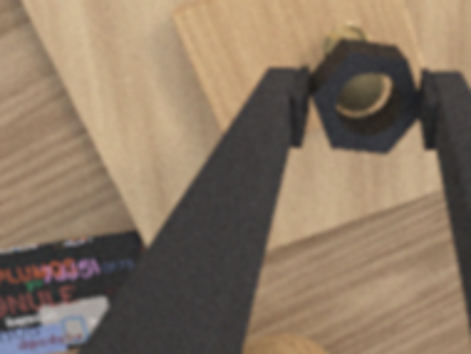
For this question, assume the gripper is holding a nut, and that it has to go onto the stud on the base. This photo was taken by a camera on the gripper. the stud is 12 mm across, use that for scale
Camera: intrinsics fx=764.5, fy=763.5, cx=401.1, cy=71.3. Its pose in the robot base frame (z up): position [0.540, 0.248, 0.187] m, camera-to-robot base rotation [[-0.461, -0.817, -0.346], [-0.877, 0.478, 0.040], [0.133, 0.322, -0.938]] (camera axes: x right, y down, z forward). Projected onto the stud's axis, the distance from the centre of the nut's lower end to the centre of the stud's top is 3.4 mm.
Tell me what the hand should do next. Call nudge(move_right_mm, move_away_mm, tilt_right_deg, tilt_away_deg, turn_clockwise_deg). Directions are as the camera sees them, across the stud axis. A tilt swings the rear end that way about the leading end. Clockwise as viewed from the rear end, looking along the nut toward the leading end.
nudge(-0.6, 1.3, -6, -1, 0)
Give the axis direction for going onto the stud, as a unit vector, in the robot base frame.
[0.00, 0.00, -1.00]
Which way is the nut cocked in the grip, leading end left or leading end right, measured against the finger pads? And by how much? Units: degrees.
Left, 11°
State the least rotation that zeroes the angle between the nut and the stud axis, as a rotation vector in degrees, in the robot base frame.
[-5, 3, 0]
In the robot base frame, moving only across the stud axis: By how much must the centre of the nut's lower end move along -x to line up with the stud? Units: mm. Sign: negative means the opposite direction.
1.1
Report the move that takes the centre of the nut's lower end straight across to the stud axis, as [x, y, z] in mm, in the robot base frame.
[-1.1, 1.0, 0.0]
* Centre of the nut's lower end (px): (359, 86)
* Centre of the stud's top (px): (356, 87)
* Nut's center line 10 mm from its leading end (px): (369, 104)
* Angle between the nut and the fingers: 11°
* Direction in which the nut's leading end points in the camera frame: [-0.23, -0.32, 0.92]
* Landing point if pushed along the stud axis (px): (358, 81)
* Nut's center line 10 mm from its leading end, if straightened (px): (364, 105)
